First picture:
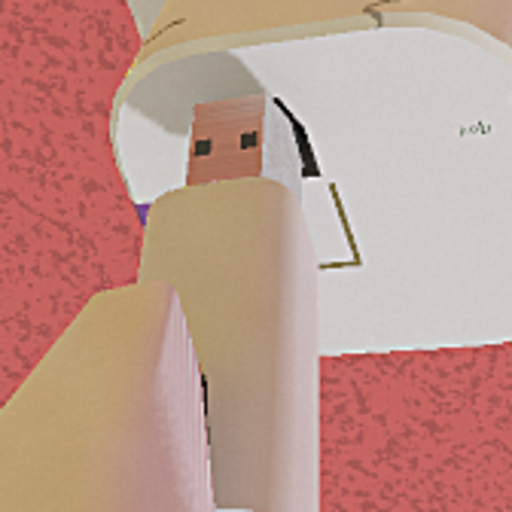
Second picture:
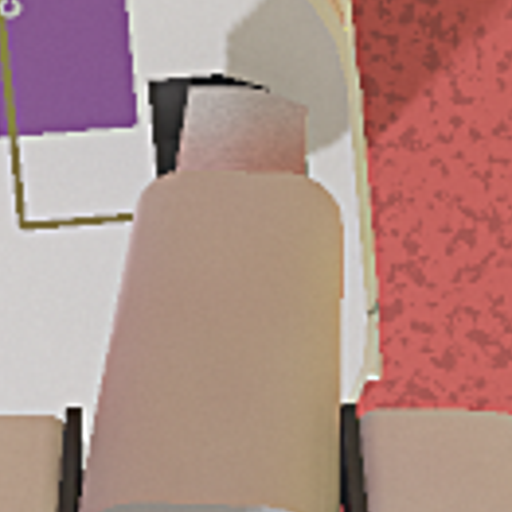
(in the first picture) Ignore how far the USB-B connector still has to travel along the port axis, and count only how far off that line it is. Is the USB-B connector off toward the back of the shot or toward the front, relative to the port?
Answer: Toward the front

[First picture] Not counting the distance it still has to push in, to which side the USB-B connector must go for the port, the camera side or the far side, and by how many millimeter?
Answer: To the far side, 1.7 mm.

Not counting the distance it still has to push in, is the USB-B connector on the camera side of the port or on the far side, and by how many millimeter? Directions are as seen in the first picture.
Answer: On the camera side, 1.7 mm.

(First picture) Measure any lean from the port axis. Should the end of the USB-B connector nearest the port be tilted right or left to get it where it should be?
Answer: right

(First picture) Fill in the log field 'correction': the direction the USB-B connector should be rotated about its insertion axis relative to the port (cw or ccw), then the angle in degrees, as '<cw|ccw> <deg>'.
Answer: ccw 4

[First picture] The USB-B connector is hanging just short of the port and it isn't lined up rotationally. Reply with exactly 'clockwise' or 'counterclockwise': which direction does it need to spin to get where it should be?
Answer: counterclockwise

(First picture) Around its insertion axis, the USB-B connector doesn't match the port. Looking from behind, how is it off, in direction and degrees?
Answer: Clockwise by 4°

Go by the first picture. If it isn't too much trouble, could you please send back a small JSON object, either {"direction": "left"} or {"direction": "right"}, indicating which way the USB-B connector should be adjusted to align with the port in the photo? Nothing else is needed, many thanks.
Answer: {"direction": "right"}
